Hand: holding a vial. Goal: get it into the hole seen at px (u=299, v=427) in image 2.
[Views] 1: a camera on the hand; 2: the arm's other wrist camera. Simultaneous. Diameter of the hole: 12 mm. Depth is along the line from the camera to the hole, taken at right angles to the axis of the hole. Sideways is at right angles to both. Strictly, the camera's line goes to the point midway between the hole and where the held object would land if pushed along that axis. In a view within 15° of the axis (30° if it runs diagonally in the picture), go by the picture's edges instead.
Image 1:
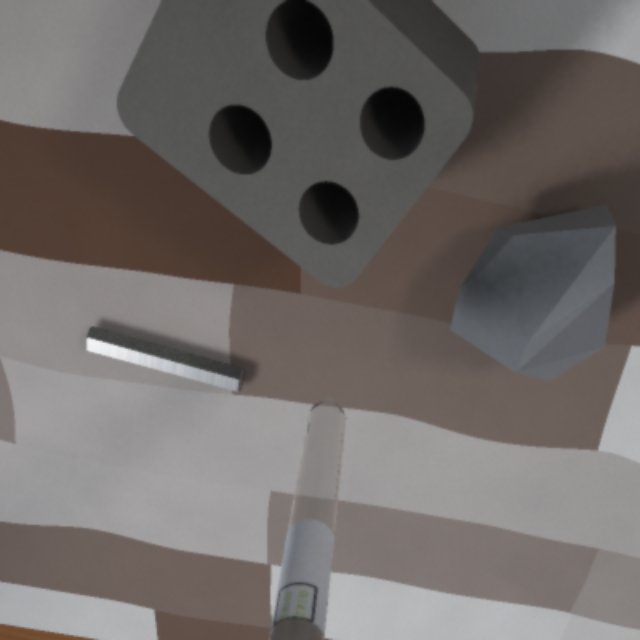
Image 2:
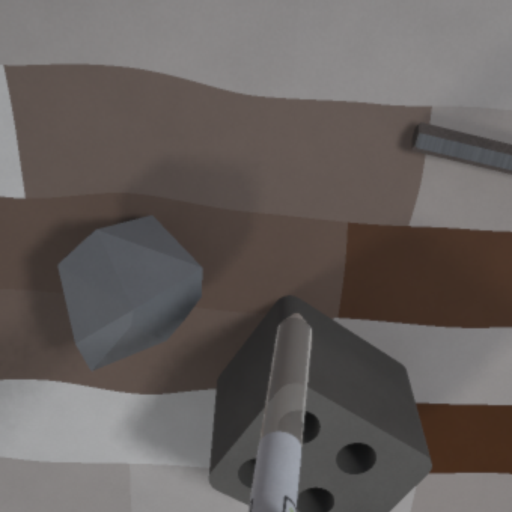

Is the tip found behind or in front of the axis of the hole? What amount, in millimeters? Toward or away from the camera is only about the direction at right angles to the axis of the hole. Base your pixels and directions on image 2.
38 mm in front

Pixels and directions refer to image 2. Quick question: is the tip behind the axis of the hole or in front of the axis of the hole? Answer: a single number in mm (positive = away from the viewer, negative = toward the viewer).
-38

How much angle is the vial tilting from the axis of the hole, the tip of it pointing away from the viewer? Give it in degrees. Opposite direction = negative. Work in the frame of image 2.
-2

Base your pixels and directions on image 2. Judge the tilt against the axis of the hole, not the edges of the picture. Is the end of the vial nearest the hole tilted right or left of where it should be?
right

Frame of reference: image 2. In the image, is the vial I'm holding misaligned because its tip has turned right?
Yes
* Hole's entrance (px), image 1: (328, 213)
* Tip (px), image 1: (329, 401)
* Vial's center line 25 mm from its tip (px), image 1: (320, 462)
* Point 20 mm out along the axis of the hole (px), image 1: (310, 251)
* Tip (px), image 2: (296, 316)
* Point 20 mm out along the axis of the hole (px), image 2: (301, 473)
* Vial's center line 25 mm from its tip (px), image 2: (289, 375)
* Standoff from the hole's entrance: 6 mm
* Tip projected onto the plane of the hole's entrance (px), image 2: (295, 304)
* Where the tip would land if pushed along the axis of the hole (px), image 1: (333, 387)
